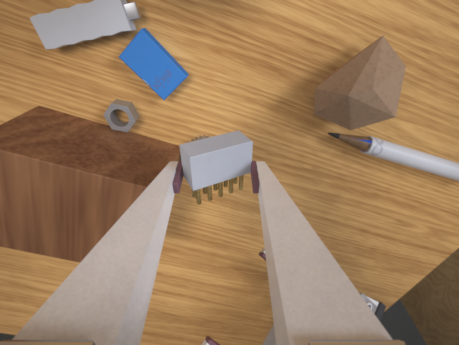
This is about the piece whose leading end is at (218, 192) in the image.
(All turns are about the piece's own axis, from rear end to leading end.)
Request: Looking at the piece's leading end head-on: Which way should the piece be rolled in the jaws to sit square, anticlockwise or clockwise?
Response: anticlockwise
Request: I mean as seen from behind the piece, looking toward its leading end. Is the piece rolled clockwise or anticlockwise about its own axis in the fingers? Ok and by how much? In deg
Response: 28 deg anticlockwise
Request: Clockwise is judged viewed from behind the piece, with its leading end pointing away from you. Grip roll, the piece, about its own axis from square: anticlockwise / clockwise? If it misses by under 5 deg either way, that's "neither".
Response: anticlockwise
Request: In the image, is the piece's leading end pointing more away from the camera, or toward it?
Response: away
